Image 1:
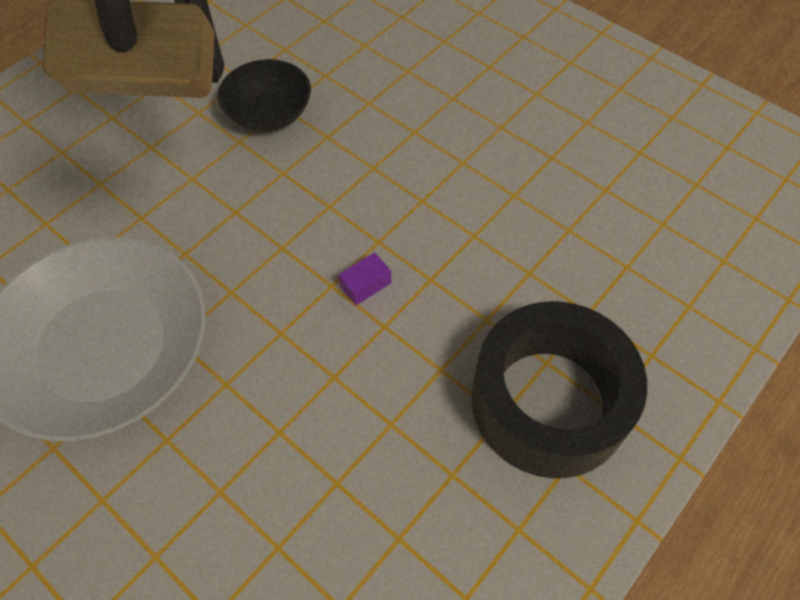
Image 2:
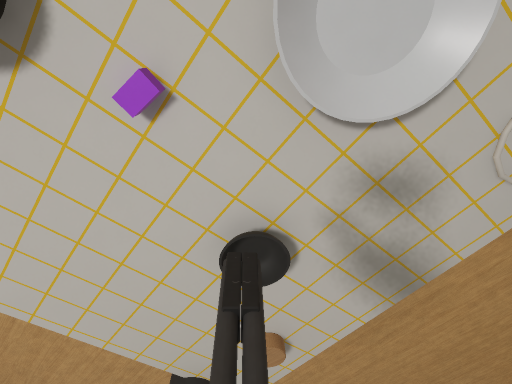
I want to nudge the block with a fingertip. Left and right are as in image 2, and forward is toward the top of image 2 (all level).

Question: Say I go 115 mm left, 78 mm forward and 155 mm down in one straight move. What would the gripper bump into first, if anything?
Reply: Nothing
